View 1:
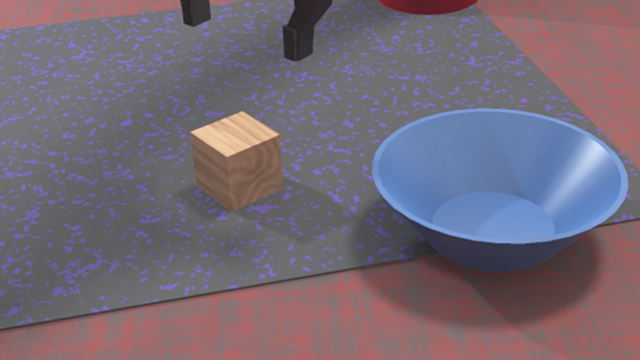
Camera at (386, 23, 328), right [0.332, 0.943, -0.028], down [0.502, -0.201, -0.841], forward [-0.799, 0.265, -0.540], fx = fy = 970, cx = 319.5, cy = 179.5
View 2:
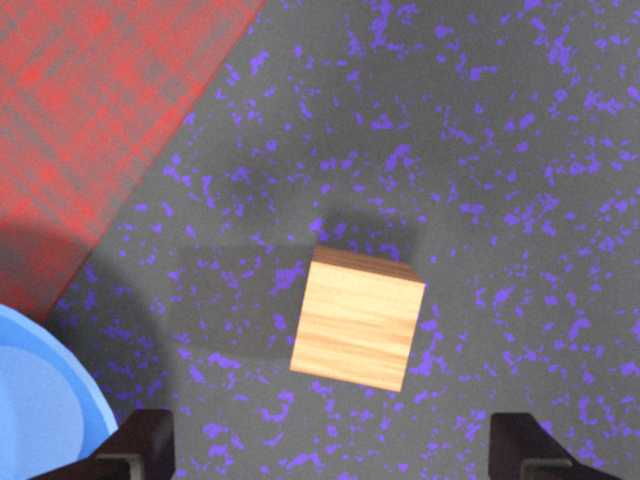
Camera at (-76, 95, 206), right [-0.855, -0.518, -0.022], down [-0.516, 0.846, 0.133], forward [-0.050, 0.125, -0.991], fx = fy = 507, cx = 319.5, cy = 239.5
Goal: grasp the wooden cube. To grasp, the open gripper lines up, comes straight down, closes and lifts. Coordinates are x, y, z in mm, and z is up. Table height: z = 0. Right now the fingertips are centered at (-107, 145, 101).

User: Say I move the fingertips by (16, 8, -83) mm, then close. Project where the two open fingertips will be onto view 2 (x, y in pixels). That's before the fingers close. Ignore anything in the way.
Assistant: (195, 324) and (375, 325)

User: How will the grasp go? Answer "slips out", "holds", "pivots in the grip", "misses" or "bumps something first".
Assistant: bumps something first

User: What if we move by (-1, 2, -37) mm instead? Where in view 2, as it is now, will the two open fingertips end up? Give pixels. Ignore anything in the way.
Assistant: (212, 384) and (448, 386)

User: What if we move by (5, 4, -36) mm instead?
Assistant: (192, 379) and (428, 381)

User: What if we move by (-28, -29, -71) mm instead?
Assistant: (343, 308) and (538, 309)
